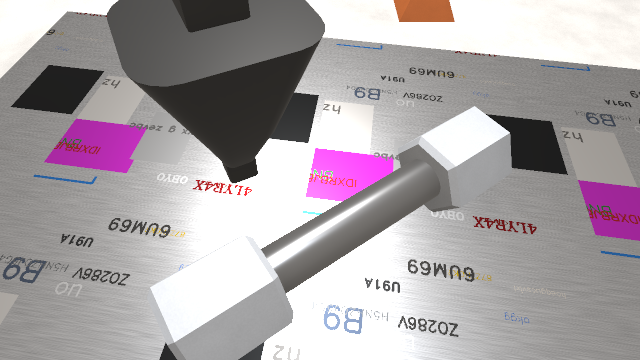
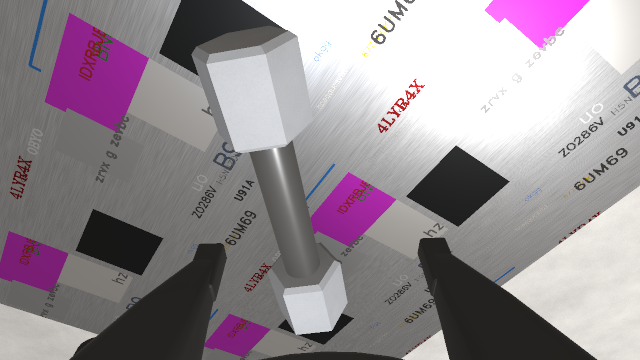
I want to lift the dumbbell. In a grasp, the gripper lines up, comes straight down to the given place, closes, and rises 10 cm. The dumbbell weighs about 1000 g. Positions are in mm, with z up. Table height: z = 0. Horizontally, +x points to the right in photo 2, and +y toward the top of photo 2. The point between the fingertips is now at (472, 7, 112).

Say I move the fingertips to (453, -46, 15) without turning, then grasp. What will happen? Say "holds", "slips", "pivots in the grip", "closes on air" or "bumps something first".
holds
